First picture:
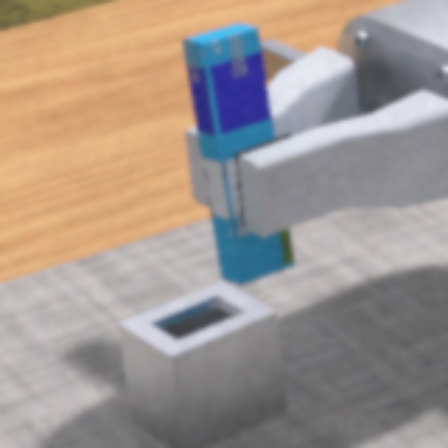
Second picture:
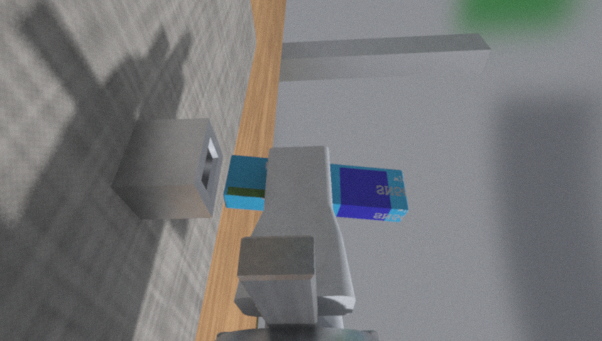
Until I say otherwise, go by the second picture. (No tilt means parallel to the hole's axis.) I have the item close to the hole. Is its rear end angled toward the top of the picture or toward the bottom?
Bottom
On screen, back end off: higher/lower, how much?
Lower, 7°
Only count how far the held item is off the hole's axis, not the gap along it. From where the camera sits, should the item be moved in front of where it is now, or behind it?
behind
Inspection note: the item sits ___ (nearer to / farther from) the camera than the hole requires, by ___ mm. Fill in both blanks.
Nearer to, 15.5 mm
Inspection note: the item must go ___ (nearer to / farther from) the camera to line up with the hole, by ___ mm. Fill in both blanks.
Farther from, 15.5 mm
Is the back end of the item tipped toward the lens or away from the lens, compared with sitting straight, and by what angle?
Away from the lens, 6°
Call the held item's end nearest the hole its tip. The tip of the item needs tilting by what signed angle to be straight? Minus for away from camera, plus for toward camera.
-6°
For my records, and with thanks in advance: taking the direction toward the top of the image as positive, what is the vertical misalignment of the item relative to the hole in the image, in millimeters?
-5.0 mm
